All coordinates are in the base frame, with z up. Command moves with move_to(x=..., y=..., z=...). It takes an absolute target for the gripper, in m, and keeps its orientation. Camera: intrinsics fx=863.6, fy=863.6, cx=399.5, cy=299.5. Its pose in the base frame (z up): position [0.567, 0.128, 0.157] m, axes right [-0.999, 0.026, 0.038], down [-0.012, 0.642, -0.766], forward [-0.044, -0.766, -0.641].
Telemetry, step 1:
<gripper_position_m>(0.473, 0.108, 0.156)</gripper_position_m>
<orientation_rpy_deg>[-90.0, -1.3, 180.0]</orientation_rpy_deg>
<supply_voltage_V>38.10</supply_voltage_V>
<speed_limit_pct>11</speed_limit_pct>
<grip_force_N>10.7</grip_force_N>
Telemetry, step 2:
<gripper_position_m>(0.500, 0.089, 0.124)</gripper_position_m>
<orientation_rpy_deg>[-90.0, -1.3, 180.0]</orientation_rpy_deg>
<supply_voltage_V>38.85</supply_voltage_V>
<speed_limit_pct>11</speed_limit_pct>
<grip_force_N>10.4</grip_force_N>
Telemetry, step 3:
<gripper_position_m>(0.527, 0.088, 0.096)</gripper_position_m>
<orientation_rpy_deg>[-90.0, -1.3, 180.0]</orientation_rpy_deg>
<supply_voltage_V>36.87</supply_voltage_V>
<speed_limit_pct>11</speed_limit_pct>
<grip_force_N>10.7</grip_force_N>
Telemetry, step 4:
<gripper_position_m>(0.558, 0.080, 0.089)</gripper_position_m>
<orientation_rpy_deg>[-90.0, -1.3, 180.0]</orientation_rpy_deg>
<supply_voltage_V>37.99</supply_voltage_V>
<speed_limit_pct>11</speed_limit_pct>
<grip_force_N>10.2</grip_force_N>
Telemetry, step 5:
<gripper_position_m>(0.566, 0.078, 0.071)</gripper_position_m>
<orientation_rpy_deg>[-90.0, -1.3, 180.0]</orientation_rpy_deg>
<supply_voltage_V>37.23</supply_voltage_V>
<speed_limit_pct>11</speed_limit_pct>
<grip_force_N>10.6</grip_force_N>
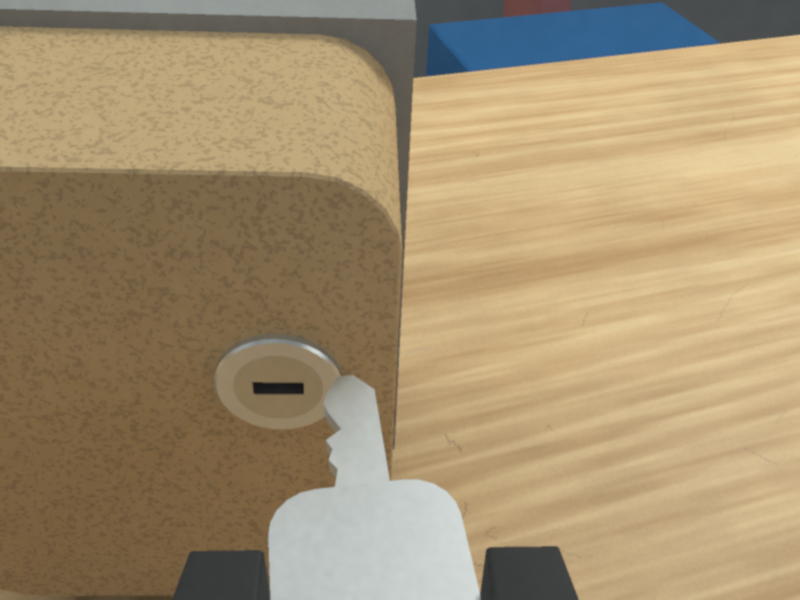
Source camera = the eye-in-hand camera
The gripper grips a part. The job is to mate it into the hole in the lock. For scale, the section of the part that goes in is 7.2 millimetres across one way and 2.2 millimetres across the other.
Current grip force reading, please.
10.6 N

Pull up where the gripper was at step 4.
(0.558, 0.080, 0.089)

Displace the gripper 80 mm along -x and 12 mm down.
move_to(x=0.486, y=0.078, z=0.059)

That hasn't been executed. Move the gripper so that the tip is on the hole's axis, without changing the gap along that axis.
move_to(x=0.576, y=0.078, z=0.063)
